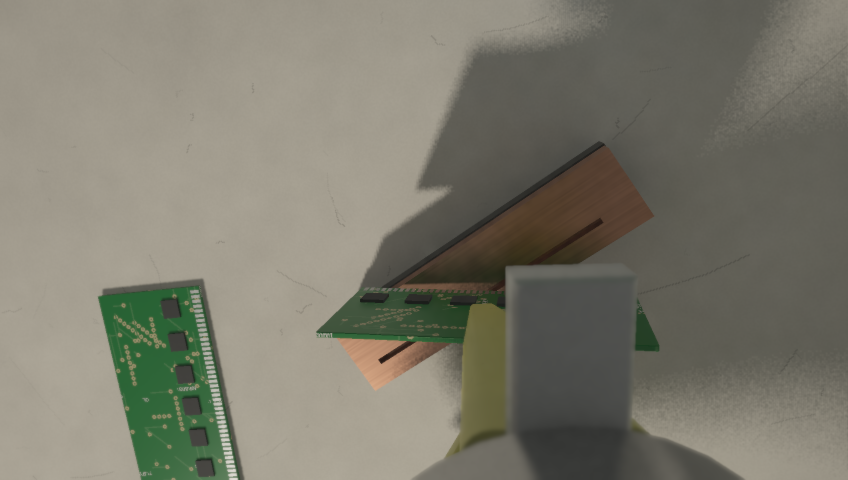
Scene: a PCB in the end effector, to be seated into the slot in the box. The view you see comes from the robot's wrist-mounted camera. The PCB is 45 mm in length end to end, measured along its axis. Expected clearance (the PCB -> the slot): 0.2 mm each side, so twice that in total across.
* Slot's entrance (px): x=485, y=294
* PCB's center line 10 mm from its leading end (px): x=491, y=301
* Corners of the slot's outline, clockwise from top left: x=381, y=357, x=595, y=220, x=598, y=225, x=385, y=361
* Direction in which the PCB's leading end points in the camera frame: [0.19, -0.20, 0.96]
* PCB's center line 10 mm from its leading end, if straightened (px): x=492, y=302
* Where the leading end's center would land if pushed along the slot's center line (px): x=494, y=290
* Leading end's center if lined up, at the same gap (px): x=484, y=297
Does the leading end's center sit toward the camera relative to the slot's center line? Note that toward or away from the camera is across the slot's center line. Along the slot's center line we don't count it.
Yes
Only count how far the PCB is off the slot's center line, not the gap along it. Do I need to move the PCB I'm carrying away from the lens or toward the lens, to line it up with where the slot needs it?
I need to move it away from the lens.
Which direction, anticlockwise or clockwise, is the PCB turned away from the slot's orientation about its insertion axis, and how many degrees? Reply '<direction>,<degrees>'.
clockwise,34
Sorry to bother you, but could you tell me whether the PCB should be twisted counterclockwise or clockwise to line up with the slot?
Counterclockwise
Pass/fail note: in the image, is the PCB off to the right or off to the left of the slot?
Off to the right
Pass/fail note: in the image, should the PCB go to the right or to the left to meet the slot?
To the left
